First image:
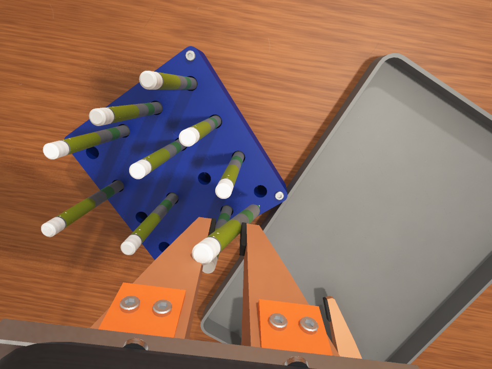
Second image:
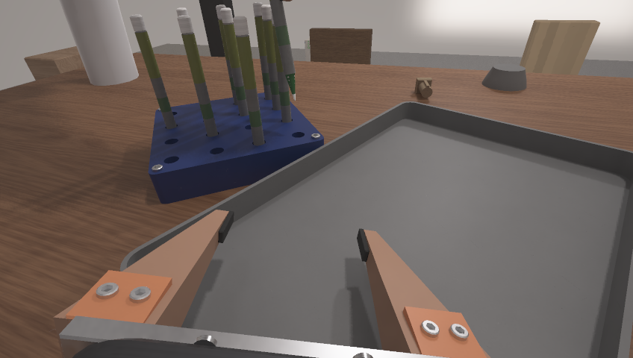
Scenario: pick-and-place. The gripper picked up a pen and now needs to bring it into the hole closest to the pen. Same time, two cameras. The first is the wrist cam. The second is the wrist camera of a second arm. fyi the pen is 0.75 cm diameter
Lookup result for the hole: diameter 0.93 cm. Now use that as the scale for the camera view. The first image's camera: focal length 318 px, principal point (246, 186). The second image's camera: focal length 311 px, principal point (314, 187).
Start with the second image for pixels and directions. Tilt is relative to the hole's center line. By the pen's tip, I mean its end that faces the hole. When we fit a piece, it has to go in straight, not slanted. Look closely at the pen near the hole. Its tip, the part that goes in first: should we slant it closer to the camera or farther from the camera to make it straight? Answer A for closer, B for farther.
B
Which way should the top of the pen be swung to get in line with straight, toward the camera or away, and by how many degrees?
Toward the camera, 13°
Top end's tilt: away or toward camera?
away
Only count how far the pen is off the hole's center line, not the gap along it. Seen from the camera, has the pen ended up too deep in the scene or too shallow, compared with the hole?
Too shallow
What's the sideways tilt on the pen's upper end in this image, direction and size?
Left, 7°
